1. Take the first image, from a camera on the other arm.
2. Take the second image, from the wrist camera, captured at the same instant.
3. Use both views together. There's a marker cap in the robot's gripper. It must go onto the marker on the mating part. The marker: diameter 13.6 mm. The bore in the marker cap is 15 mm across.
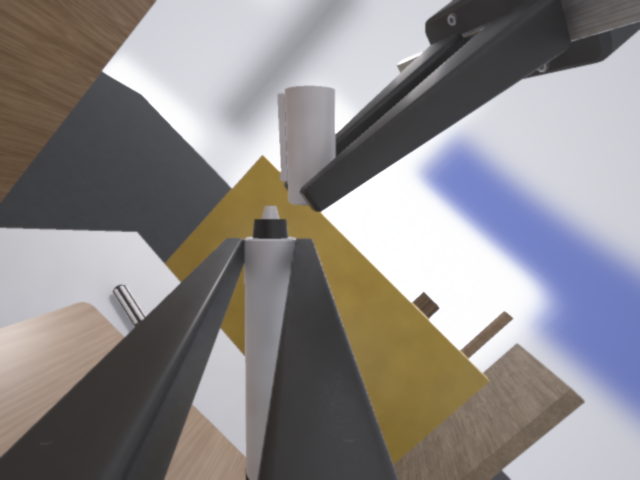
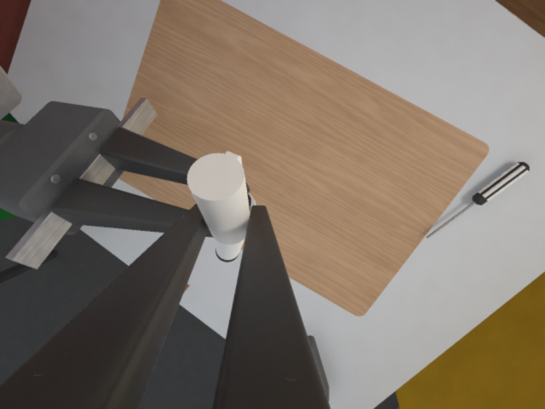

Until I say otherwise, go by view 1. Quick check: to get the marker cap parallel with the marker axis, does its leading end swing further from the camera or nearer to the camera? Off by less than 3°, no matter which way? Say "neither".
Nearer
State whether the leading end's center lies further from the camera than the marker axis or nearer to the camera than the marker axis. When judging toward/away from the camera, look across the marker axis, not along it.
Further
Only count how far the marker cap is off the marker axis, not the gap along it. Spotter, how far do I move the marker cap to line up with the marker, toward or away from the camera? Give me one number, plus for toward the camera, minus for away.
+1.0 mm
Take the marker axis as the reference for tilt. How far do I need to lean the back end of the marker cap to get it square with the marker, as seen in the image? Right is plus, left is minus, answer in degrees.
2°
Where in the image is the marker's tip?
(270, 206)
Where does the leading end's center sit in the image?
(311, 201)
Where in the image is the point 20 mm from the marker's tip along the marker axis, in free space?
(270, 153)
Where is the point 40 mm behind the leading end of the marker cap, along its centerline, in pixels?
(310, 91)
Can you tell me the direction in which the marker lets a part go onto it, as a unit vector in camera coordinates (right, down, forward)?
[-0.01, 1.00, 0.05]
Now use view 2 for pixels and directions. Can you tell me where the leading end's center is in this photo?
(230, 225)
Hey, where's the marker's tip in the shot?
(240, 196)
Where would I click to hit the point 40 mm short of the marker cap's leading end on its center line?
(216, 176)
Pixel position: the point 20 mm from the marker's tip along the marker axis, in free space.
(244, 177)
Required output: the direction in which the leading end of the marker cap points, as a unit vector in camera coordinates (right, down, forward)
[-0.03, 0.48, 0.88]
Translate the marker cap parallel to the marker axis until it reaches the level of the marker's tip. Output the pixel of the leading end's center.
(230, 226)
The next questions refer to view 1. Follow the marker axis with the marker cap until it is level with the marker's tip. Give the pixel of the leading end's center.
(311, 206)
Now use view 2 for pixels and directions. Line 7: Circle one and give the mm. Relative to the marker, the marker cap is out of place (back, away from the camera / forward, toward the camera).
Forward, toward the camera, 15.9 mm
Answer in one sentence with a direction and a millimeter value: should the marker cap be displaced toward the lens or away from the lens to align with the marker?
It should be displaced 15.9 mm away from the lens.
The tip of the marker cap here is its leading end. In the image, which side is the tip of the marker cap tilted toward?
Right
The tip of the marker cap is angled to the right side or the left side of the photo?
It is angled to the right side.
